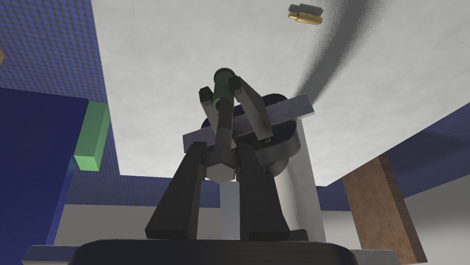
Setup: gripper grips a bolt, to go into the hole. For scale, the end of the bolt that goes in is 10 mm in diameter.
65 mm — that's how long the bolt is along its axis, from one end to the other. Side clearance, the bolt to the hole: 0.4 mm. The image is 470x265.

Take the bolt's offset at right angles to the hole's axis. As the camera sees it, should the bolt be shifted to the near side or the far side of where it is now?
the far side
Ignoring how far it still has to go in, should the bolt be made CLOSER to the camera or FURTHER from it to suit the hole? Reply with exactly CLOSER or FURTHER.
FURTHER
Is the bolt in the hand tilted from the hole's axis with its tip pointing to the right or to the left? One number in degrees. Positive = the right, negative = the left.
1
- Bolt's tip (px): x=226, y=104
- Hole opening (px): x=223, y=106
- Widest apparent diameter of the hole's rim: 15 px
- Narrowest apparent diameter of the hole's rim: 13 px
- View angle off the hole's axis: 33°
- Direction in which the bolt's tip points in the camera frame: [0.03, -0.63, 0.78]
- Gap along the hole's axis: 1.3 mm
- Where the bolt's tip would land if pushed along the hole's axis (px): x=226, y=103
